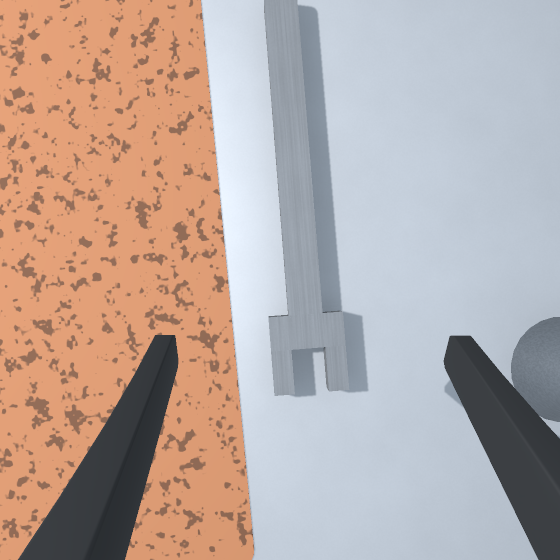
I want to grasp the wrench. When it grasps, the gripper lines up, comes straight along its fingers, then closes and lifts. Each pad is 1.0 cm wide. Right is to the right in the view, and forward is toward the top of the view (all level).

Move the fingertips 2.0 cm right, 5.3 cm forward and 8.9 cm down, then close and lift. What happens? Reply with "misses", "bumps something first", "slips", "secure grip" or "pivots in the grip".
secure grip

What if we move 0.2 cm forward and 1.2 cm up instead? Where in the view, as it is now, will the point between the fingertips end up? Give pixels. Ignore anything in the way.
(317, 346)

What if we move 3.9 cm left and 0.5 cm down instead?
(163, 346)

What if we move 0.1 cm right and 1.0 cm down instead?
(312, 343)

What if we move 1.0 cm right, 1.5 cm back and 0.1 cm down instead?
(349, 406)
